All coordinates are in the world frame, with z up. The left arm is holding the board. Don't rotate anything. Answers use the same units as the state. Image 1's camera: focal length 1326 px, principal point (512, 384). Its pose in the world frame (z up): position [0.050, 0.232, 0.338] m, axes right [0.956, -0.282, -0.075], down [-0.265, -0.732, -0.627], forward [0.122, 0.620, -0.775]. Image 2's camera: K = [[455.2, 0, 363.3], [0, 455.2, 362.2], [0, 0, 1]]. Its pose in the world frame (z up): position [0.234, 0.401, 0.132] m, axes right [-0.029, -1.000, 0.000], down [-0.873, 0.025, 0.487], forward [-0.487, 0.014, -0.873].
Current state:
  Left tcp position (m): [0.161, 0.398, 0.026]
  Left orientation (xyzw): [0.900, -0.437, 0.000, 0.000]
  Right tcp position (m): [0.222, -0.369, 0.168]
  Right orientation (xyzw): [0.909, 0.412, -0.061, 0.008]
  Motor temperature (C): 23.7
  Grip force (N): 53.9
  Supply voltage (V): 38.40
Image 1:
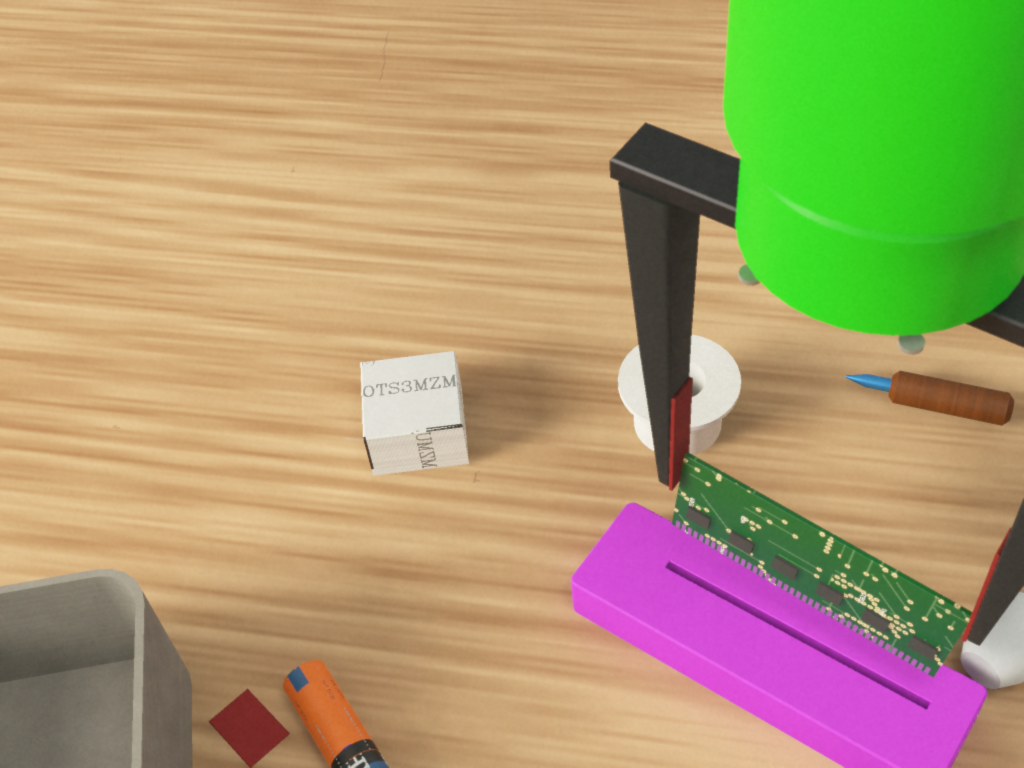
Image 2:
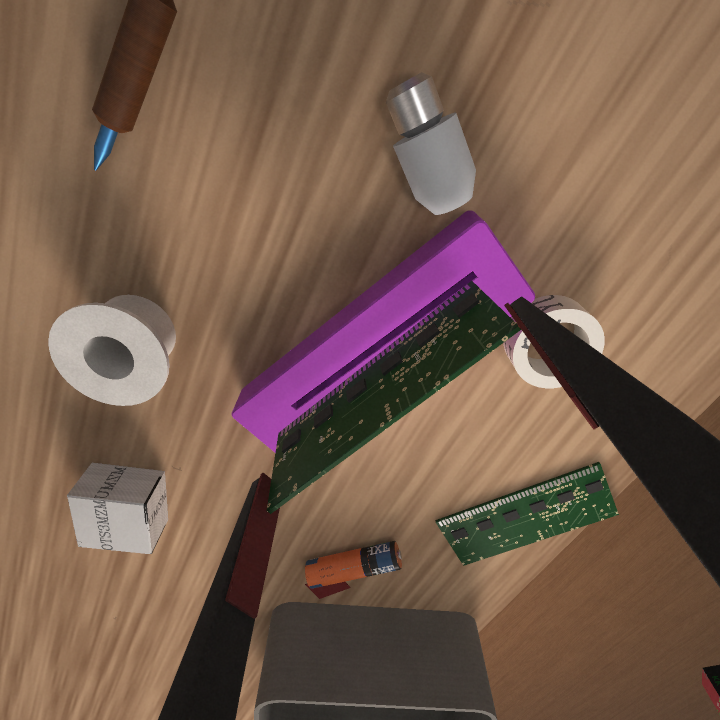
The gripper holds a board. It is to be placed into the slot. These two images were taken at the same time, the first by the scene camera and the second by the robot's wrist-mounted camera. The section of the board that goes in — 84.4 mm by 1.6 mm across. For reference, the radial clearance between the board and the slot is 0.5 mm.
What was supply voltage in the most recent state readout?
38.40 V
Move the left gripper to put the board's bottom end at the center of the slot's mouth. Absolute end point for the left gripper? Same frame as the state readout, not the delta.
[0.159, 0.395, 0.011]
